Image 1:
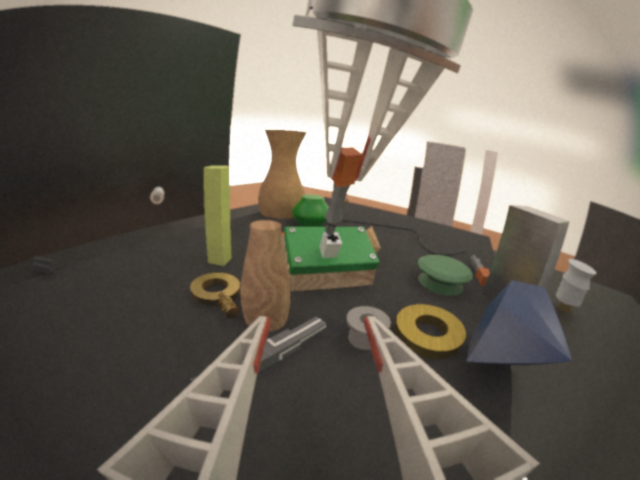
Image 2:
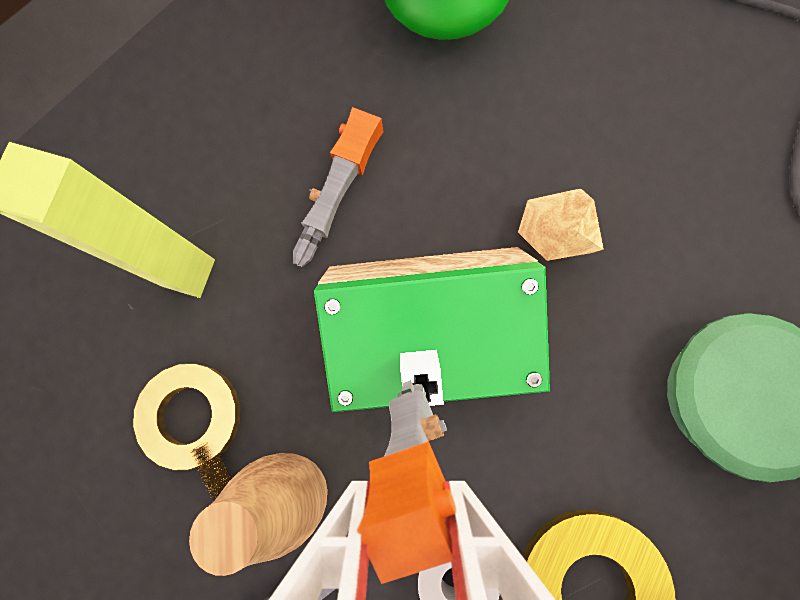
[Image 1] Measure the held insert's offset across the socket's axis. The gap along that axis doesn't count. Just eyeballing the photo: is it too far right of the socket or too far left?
It's too far left.
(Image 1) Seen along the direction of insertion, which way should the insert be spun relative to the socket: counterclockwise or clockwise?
It should be spun clockwise.
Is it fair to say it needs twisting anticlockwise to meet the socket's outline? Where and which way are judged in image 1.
No
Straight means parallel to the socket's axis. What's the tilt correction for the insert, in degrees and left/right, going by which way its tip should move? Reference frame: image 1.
3° left
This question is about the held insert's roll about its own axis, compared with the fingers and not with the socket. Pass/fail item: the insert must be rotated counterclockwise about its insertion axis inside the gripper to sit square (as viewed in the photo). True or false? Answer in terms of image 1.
False
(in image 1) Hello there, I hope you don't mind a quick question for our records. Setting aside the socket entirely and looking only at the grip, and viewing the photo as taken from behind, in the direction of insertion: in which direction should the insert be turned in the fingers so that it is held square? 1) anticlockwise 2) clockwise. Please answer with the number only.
2
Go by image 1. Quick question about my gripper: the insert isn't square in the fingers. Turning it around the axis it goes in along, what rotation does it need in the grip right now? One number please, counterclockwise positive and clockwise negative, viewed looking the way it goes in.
-22°
